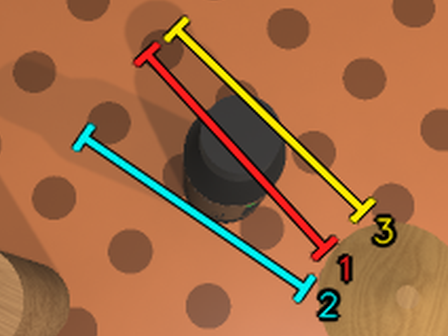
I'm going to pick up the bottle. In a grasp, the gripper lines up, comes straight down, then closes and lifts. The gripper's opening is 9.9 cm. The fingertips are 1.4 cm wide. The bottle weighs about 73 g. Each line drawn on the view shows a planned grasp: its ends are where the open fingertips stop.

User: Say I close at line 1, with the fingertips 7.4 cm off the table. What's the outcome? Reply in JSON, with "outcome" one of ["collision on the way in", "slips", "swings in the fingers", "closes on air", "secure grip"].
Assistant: {"outcome": "secure grip"}
